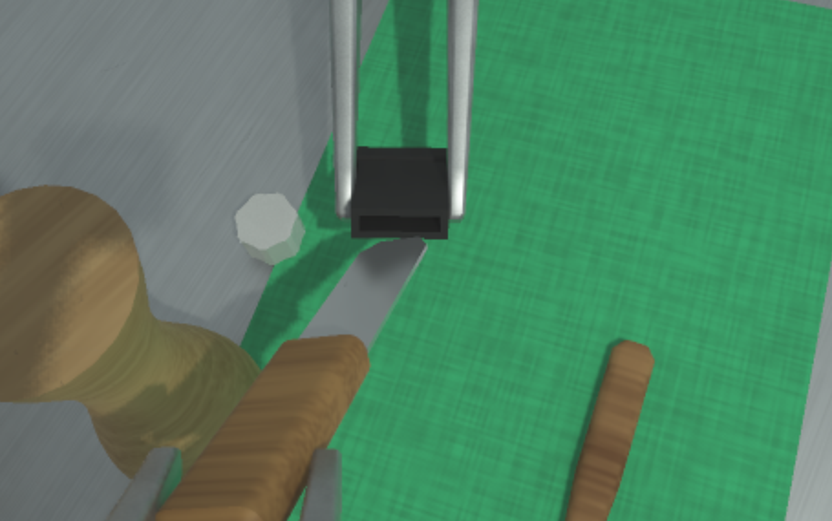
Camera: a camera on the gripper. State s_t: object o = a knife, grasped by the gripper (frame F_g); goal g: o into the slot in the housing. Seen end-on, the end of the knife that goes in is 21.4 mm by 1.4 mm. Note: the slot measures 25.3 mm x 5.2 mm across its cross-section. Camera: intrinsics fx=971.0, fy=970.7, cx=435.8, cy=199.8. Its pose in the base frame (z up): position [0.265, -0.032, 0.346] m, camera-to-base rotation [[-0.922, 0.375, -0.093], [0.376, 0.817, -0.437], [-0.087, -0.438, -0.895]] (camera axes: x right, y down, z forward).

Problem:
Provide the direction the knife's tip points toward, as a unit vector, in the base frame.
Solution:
[-0.42, -0.61, -0.68]
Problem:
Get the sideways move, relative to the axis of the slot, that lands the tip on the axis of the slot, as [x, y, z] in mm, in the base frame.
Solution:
[-1.3, -2.6, 3.3]
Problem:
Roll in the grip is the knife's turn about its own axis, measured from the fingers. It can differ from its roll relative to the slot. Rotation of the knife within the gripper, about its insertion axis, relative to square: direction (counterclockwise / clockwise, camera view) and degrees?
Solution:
counterclockwise, 14°
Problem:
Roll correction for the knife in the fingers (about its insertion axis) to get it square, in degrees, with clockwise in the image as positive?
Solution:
14°
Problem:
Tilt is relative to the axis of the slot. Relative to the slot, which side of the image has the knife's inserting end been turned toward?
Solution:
Right
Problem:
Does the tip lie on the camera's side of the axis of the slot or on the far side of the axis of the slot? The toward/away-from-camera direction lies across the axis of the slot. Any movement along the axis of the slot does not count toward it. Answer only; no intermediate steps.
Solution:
far side
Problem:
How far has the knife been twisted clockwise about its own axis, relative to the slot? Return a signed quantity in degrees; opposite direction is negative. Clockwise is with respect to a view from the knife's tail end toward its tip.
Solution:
-14
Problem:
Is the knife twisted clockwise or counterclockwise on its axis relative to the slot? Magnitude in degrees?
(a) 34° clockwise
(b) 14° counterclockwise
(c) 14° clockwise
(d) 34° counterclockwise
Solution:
b
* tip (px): (400, 240)
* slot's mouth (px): (399, 223)
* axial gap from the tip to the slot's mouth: 2 mm
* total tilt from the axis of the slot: 14°
